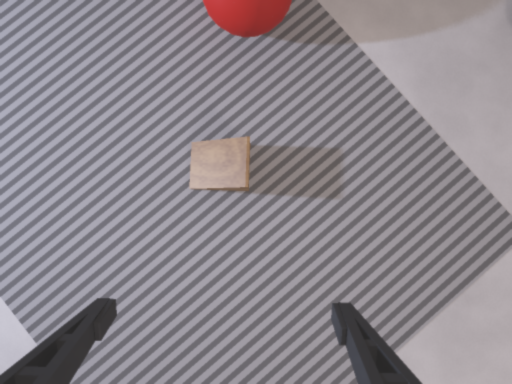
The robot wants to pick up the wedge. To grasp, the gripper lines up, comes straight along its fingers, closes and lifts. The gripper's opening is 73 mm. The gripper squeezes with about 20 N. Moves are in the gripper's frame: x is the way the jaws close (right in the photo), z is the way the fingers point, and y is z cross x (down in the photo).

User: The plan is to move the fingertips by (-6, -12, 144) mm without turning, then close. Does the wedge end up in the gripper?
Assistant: No.

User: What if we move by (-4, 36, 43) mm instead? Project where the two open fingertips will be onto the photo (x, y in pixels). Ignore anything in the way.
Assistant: (144, 327) and (301, 330)

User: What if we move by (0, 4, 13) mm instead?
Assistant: (128, 297) and (323, 300)

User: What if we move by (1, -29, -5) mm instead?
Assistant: (108, 232) and (342, 236)

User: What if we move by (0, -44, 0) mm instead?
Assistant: (107, 181) and (340, 185)

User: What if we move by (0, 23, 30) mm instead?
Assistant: (144, 317) and (315, 321)

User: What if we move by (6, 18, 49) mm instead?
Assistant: (167, 287) and (323, 290)
